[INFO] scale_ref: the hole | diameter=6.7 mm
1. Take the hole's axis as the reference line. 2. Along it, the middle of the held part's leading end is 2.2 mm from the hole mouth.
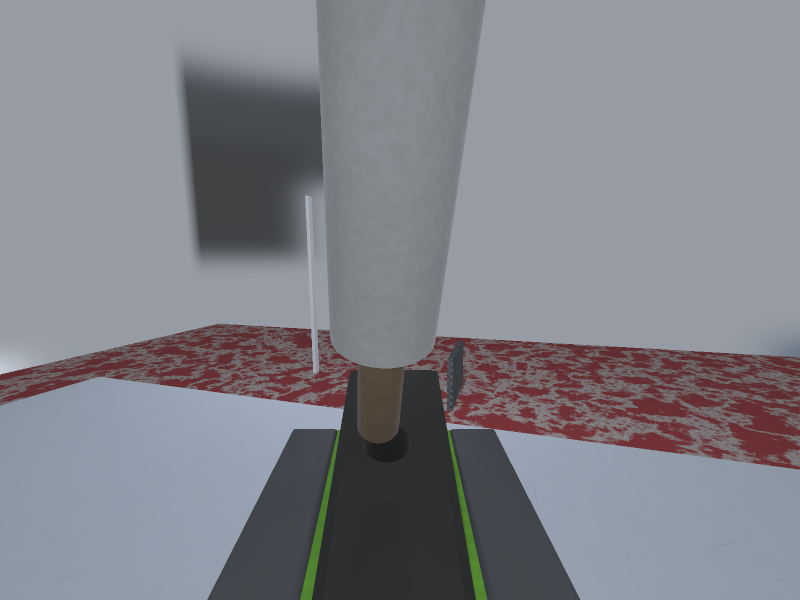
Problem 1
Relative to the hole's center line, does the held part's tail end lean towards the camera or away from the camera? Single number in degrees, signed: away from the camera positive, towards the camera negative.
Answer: -2.1
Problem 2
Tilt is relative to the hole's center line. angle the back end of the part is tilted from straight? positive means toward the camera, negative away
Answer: +2.1°
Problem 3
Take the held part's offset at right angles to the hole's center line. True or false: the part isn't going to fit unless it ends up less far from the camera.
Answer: True
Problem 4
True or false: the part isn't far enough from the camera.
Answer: False
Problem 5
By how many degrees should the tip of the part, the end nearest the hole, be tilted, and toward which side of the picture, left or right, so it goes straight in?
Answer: 3.3° to the right
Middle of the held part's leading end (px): (378, 426)
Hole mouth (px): (387, 442)
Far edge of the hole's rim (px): (386, 424)
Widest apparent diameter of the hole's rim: 46 px
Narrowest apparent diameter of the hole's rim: 38 px
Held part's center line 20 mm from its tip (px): (384, 307)
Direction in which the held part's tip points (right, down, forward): [-0.06, 0.85, 0.52]
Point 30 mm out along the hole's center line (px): (384, 242)
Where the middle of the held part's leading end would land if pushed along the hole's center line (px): (378, 437)
